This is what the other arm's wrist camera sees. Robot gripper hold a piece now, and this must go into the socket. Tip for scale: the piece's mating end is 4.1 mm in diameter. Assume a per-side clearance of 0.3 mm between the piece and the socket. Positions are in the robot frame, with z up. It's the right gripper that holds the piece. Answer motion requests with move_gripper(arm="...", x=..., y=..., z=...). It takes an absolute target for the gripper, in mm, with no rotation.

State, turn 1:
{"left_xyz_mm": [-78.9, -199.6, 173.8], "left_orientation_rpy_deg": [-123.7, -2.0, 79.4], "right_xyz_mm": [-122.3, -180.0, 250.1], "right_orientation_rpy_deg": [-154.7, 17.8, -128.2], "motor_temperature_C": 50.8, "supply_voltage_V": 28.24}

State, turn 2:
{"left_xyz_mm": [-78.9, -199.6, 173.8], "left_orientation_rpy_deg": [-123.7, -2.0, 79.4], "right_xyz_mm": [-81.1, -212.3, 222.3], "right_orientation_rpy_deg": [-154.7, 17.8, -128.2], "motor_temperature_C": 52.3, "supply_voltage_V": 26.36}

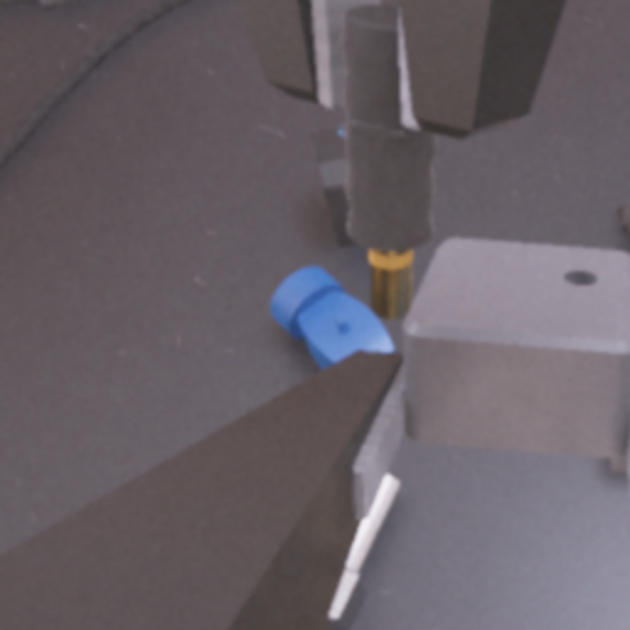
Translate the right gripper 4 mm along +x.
move_gripper(arm="right", x=-77.1, y=-212.3, z=222.3)
